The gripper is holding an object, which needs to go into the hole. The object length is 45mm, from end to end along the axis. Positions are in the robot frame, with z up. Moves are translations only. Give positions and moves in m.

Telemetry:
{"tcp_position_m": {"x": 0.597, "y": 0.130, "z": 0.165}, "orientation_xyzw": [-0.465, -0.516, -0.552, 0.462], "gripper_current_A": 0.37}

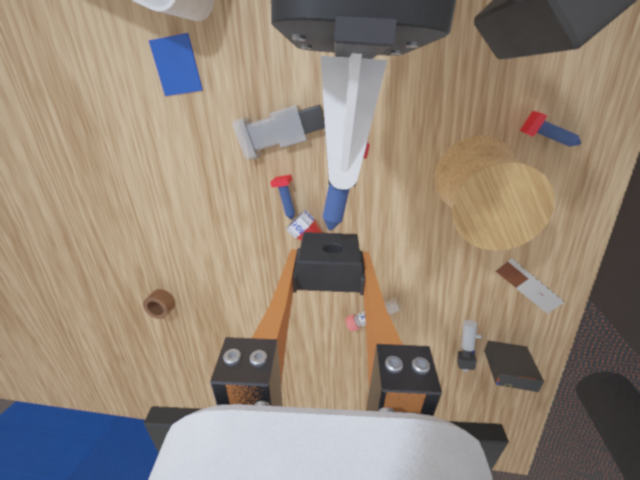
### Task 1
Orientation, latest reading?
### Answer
[-0.465, -0.516, -0.552, 0.462]

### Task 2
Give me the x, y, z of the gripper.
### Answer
{"x": 0.597, "y": 0.130, "z": 0.165}
